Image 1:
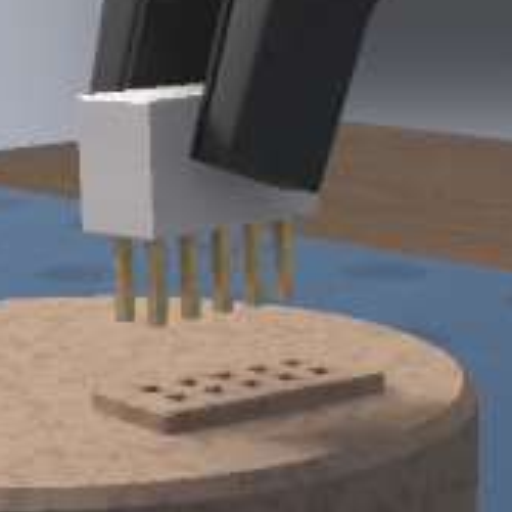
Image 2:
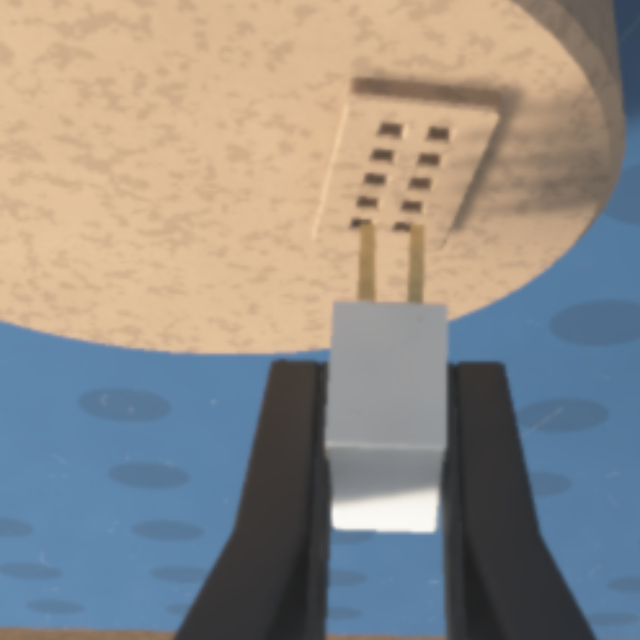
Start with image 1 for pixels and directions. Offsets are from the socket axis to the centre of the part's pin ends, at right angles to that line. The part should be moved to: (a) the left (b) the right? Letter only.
b
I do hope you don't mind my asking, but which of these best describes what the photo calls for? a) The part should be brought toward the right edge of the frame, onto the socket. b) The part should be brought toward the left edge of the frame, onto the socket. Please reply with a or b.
a
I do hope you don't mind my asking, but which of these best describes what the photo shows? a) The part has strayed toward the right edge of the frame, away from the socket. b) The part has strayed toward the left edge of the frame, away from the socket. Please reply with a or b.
b
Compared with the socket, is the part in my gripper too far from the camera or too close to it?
It's too close to the camera.
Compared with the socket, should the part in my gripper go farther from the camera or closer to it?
It should go farther from the camera.
